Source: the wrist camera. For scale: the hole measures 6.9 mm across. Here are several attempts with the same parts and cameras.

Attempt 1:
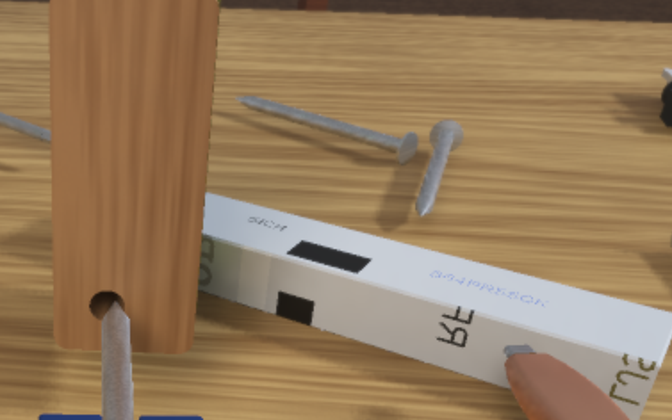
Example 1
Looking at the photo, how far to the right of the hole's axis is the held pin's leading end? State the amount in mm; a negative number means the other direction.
1.4
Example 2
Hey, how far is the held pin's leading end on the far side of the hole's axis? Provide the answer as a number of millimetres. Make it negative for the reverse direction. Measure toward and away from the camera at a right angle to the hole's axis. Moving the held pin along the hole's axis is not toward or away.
-1.9

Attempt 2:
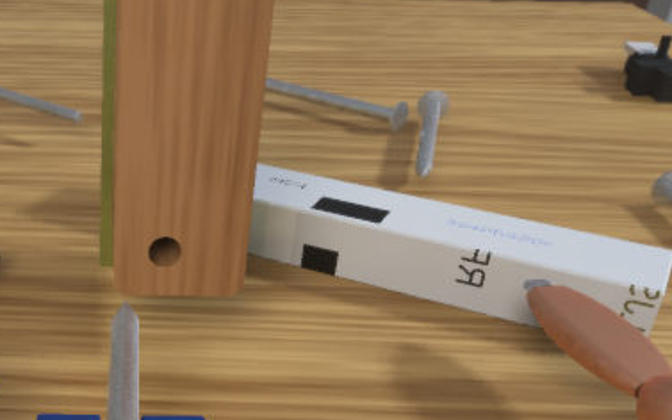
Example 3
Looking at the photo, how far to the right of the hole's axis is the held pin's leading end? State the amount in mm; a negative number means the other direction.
-8.5
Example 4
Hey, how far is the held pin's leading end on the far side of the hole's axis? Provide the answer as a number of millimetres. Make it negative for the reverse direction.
0.1

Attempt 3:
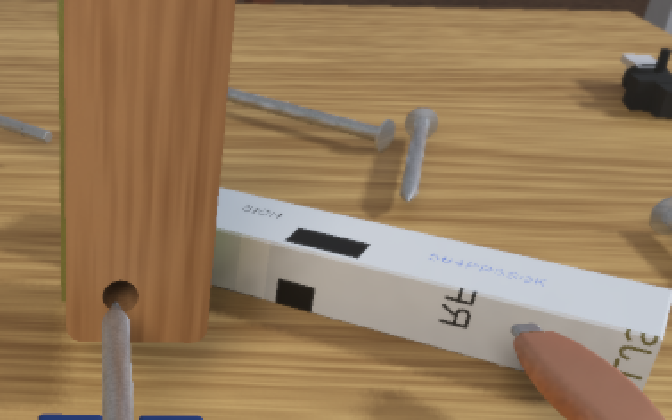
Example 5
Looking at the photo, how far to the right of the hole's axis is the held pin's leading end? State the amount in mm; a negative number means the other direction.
-1.1
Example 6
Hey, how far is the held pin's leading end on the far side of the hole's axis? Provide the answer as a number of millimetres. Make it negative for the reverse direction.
0.6

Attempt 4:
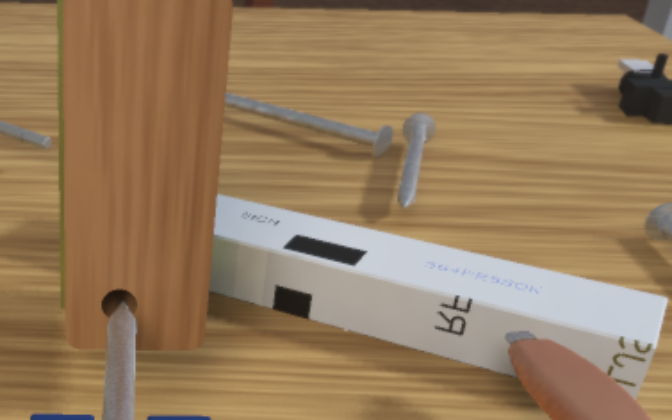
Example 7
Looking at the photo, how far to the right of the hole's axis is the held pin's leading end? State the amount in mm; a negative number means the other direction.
0.7
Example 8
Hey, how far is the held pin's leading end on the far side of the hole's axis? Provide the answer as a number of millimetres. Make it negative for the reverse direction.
-1.5

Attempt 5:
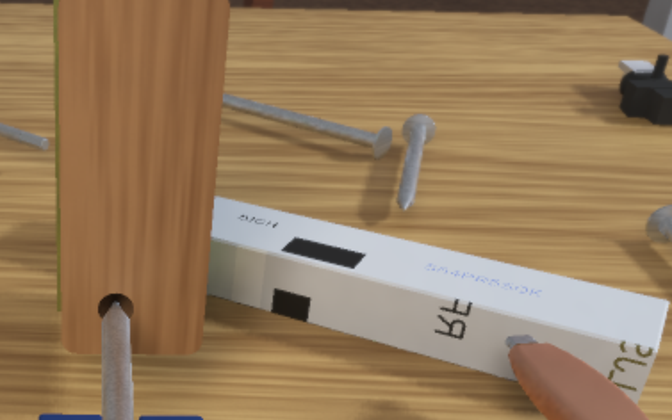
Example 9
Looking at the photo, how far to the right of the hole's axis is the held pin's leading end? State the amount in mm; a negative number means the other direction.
-0.1
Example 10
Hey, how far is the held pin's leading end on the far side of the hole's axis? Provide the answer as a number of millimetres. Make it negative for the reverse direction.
-1.4

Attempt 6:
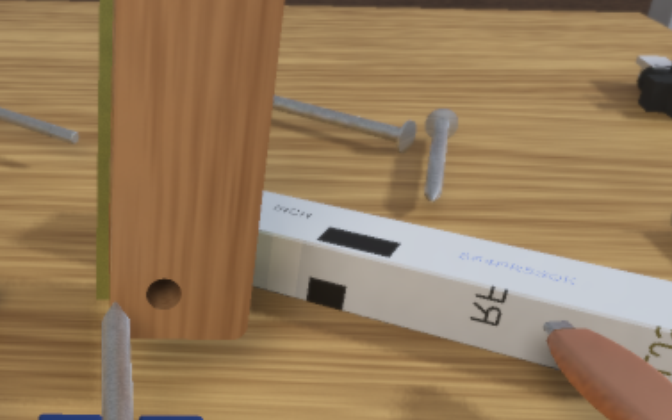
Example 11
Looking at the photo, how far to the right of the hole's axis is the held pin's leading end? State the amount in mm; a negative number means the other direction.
-9.4
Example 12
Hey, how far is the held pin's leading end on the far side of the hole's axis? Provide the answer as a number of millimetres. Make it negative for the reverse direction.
-1.7

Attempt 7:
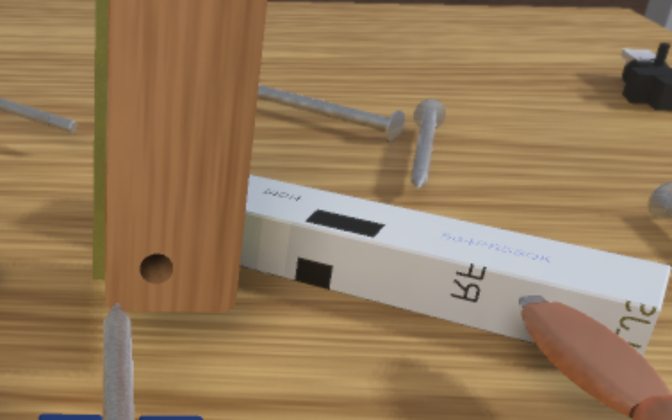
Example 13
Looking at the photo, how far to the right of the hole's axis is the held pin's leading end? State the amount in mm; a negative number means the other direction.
-8.2
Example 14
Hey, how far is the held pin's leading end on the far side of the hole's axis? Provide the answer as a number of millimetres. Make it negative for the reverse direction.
-1.4

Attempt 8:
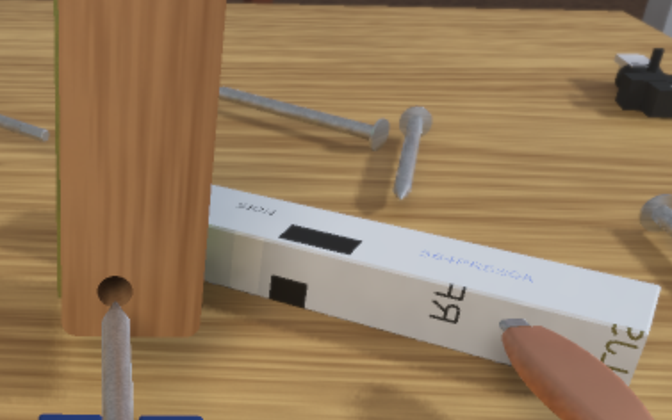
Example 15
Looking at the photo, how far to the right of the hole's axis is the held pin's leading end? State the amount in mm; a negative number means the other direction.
0.0
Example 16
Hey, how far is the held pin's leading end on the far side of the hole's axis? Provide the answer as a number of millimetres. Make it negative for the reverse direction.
0.0
